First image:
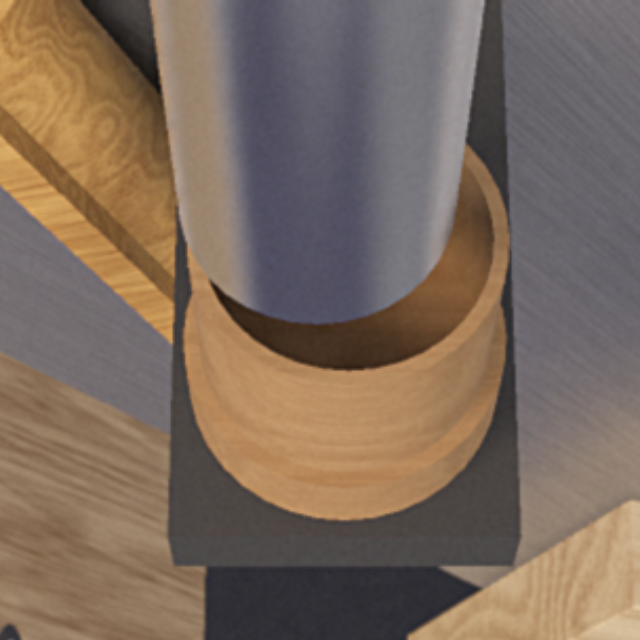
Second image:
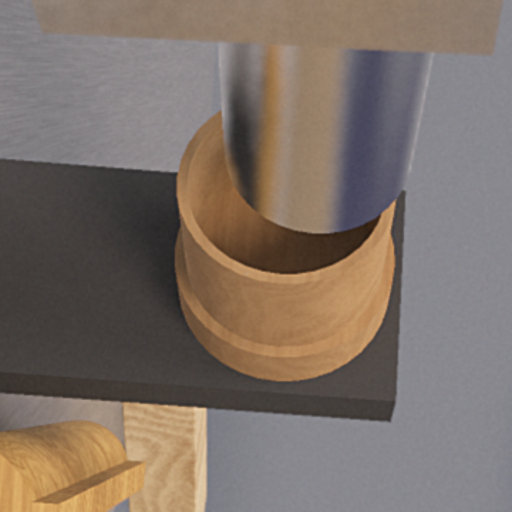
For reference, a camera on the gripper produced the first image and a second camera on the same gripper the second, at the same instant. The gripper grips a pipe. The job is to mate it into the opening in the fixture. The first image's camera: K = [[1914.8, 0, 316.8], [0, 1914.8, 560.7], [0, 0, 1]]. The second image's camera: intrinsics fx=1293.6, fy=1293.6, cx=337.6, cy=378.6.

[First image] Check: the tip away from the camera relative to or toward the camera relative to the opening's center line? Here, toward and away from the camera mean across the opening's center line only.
toward

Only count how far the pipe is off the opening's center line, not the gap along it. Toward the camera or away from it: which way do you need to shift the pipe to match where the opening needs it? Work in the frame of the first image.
Away

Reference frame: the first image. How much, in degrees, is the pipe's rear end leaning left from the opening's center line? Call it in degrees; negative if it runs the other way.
0.0
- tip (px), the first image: [317, 198]
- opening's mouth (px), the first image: [347, 237]
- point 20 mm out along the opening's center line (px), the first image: [350, 142]
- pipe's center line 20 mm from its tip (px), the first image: [317, 89]
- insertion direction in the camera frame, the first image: [0.00, 0.33, 0.95]
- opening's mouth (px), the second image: [287, 184]
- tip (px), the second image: [318, 149]
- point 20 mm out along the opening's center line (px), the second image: [289, 116]
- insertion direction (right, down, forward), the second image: [-0.05, 0.37, 0.93]
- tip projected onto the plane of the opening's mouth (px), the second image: [314, 205]
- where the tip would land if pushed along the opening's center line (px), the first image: [317, 275]

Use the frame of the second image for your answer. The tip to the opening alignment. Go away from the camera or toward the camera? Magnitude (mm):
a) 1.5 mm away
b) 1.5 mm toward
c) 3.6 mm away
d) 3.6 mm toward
c

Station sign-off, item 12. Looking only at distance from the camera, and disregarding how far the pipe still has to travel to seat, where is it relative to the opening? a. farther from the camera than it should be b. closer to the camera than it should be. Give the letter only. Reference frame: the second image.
b
